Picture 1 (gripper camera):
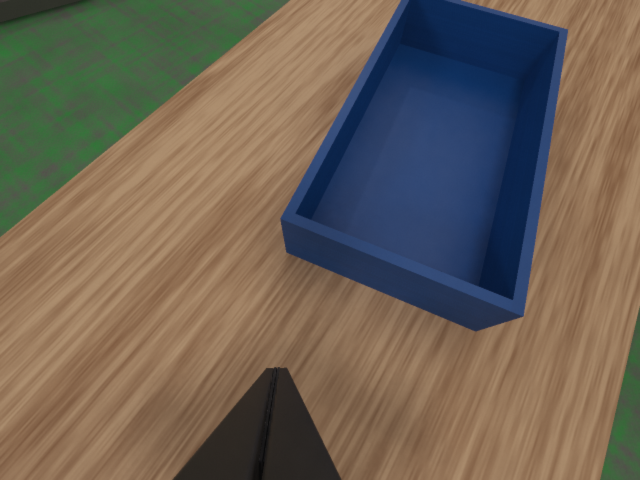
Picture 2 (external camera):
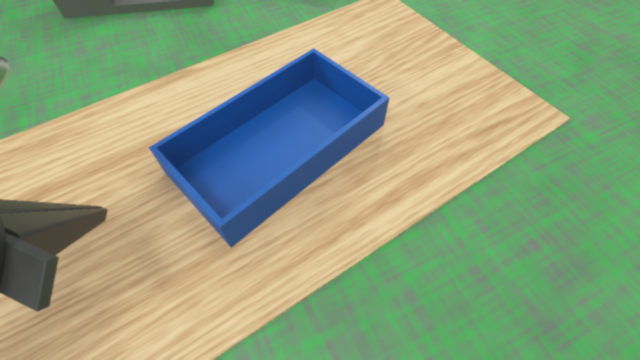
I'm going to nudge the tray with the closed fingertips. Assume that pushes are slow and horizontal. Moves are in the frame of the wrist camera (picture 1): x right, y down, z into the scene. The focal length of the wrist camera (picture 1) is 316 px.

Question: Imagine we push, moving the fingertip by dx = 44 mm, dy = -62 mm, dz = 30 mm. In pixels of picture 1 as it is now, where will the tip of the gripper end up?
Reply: [396, 191]

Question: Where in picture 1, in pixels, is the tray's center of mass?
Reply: [433, 140]

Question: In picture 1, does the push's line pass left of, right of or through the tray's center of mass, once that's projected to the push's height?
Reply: Through it

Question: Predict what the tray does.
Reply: It slides along with almost no turn.

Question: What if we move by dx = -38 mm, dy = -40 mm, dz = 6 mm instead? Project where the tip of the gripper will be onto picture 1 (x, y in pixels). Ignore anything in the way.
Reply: [164, 246]

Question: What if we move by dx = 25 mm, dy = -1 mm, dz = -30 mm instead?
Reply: [376, 429]

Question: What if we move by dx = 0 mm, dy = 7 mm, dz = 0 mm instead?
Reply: [277, 399]
